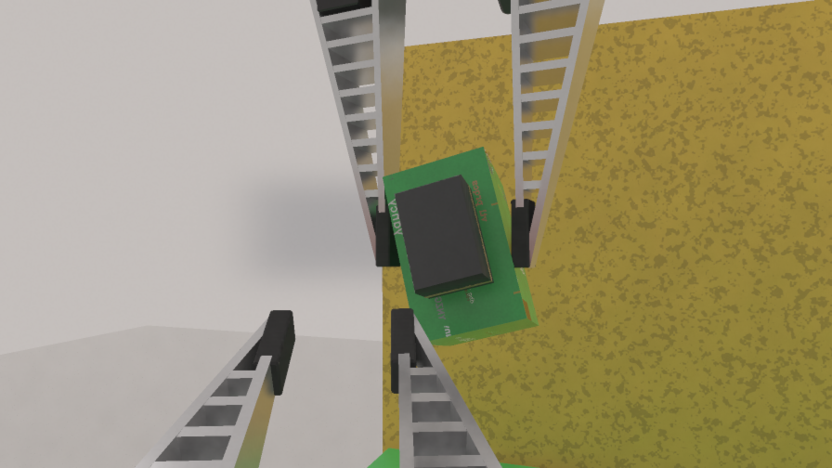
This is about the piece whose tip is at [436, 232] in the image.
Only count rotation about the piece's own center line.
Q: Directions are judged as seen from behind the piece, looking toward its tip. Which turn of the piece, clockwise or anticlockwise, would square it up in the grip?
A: anticlockwise

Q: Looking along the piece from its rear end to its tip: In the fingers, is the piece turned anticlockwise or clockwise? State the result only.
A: clockwise
